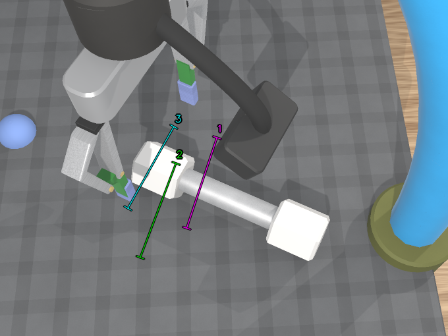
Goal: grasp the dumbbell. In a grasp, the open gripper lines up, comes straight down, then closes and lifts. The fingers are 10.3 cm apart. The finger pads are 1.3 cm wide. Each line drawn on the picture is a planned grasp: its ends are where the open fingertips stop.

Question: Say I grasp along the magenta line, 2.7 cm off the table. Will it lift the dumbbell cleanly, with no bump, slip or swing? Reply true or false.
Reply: false
